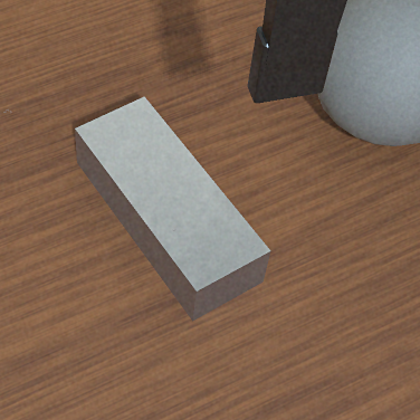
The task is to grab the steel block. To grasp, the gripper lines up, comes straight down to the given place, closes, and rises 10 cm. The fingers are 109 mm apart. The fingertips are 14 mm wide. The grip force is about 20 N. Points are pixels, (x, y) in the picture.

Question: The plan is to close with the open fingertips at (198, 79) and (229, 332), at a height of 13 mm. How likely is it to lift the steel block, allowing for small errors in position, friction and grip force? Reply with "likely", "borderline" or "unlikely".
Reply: borderline
